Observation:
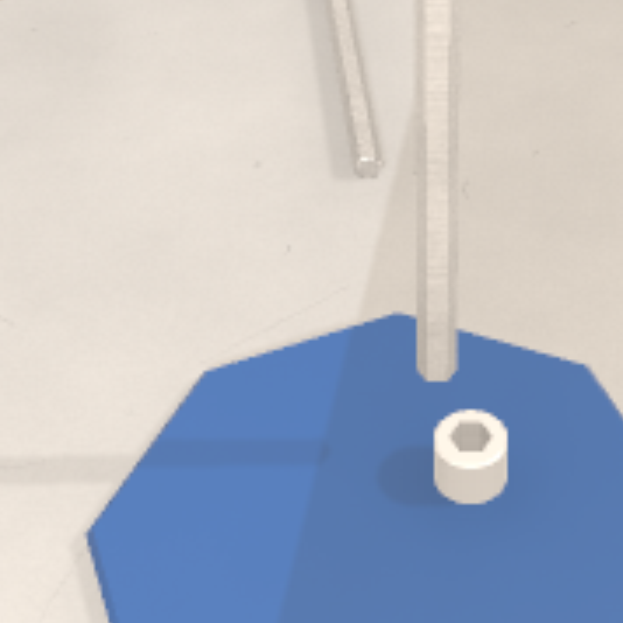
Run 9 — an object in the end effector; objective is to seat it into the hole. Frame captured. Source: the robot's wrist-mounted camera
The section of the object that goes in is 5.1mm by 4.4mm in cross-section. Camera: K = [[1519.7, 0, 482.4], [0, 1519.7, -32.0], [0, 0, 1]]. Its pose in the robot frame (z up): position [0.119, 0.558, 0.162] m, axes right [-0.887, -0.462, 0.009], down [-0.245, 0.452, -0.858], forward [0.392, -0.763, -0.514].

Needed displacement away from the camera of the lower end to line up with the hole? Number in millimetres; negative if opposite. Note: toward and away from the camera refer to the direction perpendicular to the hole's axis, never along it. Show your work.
Lower end at (437, 371), hole at (470, 436)
Gap along the axis ≈ 7.5 mm
Pushed straight in, it lands at (437, 412)
Its miss has a component of 24.5 px away from the camera
Scale that way ≈ 5.93 px/mm
Offset = 24.5 / 5.93 = 4.1 mm
So: -4.1

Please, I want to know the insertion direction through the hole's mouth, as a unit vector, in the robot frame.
[0.00, 0.00, -1.00]

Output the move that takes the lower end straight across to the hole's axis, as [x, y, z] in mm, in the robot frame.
[-5.8, 1.6, 0.0]

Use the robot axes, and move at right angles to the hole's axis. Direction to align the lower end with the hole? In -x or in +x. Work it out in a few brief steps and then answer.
Move right ≈ 4.3 mm, along [-0.88, -0.48, 0.00]
Move away from the camera ≈ -4.1 mm, along [0.48, -0.88, 0.00]
x: 4.3 × -0.88 + -4.1 × 0.48 = -5.8 mm
So: -x

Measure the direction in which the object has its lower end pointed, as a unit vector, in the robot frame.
[0.01, 0.00, -1.00]

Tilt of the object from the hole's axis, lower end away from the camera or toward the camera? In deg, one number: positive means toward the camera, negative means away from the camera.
0

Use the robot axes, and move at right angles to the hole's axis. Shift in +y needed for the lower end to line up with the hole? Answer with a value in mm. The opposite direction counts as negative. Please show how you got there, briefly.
Move right ≈ 4.3 mm, along [-0.88, -0.48, 0.00]
Move away from the camera ≈ -4.1 mm, along [0.48, -0.88, 0.00]
y: 4.3 × -0.48 + -4.1 × -0.88 = 1.5 mm
So: 1.5

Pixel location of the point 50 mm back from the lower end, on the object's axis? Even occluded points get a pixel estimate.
(437, 47)

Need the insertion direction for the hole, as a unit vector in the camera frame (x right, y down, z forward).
[-0.01, 0.86, 0.51]

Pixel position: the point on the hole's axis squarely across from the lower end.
(471, 395)
